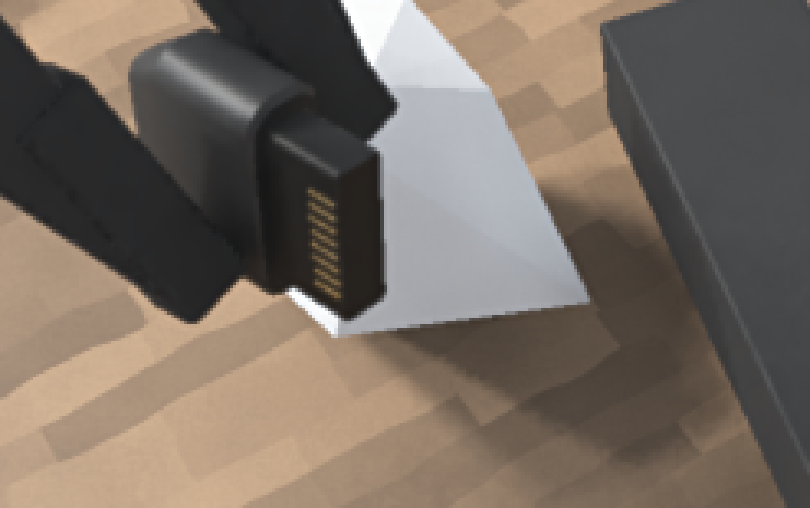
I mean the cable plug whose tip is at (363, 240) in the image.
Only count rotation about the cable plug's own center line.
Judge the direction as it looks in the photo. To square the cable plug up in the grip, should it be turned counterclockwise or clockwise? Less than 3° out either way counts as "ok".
counterclockwise
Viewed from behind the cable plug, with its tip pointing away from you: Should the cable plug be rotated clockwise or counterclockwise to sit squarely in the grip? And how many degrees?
clockwise, 21.8°
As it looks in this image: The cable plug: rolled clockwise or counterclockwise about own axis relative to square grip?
clockwise
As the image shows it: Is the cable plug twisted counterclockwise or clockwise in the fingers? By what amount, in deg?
clockwise, 21.8°
